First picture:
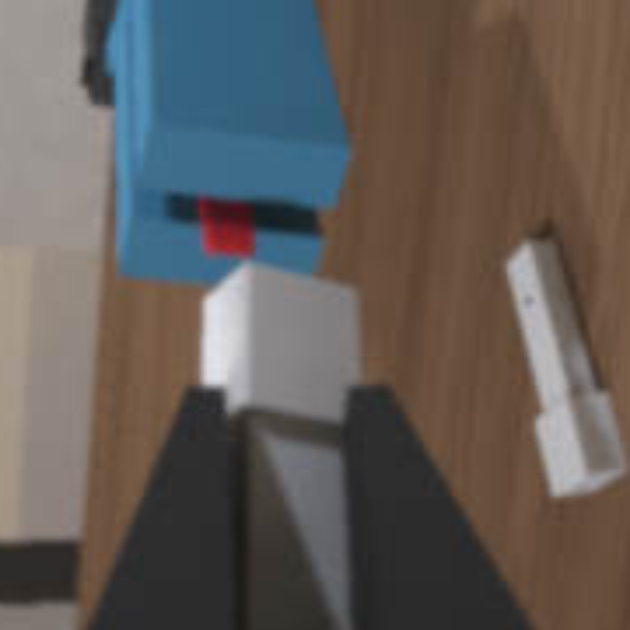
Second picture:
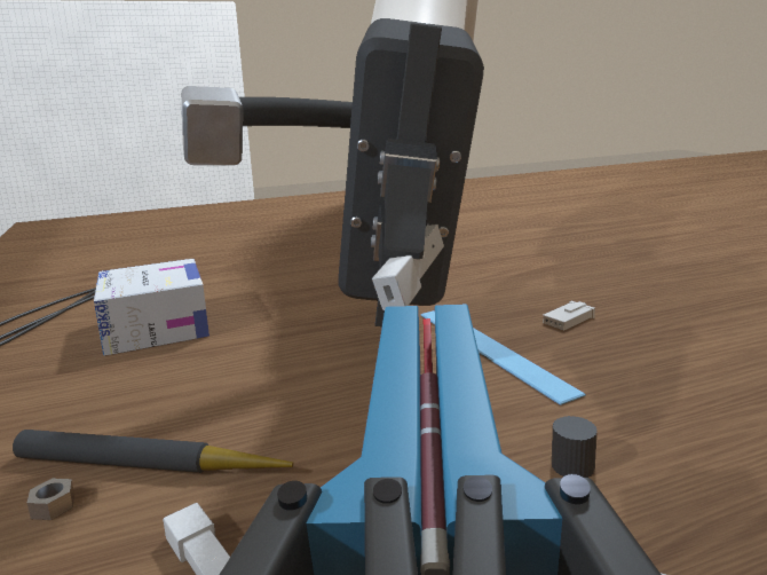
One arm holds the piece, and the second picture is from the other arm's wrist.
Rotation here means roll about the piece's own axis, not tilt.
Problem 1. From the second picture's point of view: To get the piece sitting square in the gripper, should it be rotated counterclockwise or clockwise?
clockwise
